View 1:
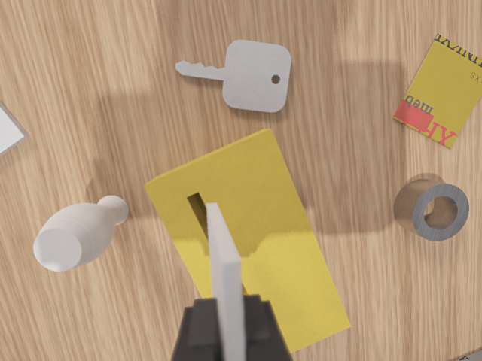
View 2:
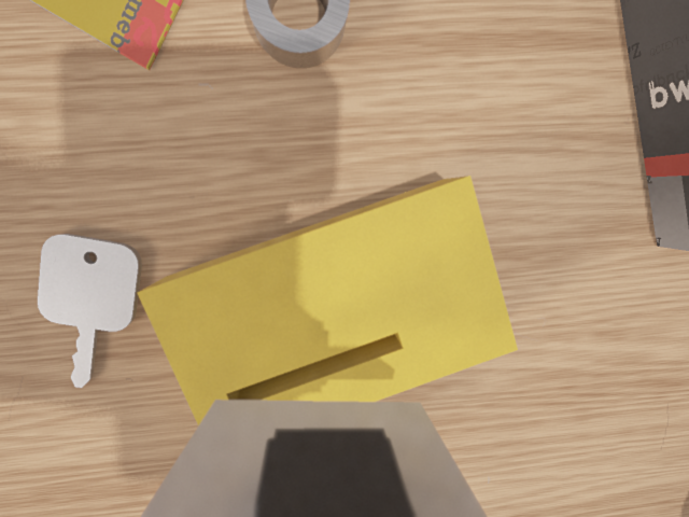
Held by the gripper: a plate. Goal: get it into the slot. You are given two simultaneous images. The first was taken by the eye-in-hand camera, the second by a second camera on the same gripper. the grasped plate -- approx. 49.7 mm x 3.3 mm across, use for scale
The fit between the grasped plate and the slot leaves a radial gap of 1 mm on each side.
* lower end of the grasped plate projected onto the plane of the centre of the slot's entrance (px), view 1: (216, 252)
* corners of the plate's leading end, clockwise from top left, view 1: (206, 203), (216, 202), (224, 337), (215, 339)
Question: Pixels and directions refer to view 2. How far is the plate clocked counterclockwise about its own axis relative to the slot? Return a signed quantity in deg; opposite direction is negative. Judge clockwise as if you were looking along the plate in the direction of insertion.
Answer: -21.3
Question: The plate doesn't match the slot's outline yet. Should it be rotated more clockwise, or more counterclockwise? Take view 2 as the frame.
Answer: It should be rotated more counterclockwise.
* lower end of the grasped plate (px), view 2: (319, 407)
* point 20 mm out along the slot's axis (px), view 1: (220, 276)
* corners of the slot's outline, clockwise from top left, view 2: (226, 393), (398, 332), (403, 348), (233, 409)
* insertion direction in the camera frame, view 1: [-0.08, -0.17, 0.98]
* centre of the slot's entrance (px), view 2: (315, 371)
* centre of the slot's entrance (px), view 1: (220, 251)
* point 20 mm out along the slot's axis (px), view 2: (316, 409)
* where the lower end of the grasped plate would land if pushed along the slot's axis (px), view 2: (317, 376)
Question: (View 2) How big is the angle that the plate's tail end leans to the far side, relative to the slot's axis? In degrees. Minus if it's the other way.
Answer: -5.7
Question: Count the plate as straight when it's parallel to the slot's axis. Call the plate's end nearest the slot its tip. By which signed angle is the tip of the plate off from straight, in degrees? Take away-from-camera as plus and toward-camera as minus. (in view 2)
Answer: +5.7°
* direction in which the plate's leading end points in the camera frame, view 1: [-0.17, -0.14, 0.98]
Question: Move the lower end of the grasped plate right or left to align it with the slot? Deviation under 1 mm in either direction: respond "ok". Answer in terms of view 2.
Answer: ok
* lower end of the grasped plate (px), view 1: (215, 273)
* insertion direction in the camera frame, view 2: [-0.08, -0.17, 0.98]
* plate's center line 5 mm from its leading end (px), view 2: (318, 416)
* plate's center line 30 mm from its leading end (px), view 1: (226, 332)
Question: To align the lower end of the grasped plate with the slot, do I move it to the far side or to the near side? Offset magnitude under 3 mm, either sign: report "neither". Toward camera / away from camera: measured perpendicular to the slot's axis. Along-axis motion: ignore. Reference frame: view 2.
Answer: neither
